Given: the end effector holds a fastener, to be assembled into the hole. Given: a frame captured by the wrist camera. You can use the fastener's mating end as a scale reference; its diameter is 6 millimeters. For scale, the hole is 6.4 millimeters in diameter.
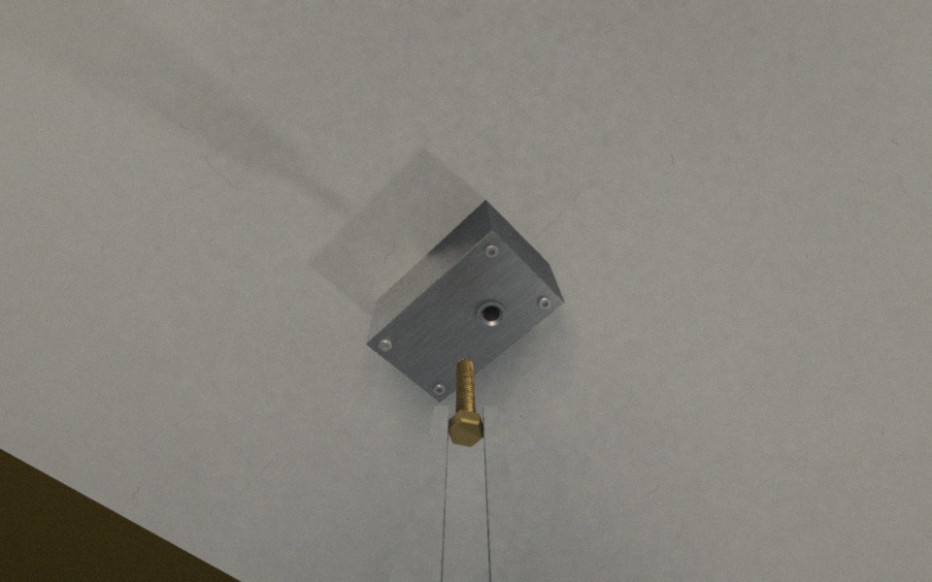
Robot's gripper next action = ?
Move the fastener 11.0 mm right and 4.1 mm closer to the camera. Then guide it straight in.

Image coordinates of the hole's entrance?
(491, 315)

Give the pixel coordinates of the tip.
(465, 365)

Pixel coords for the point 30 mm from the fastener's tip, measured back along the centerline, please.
(465, 422)

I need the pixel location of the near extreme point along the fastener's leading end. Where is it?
(464, 358)

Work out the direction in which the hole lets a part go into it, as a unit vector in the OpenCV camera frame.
[-0.03, -0.45, 0.89]

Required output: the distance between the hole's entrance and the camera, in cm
20.7 cm

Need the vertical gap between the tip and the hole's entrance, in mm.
25.2 mm

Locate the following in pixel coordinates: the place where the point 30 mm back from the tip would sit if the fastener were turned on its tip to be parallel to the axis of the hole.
(468, 424)

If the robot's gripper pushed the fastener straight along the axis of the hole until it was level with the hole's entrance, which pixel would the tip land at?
(463, 327)
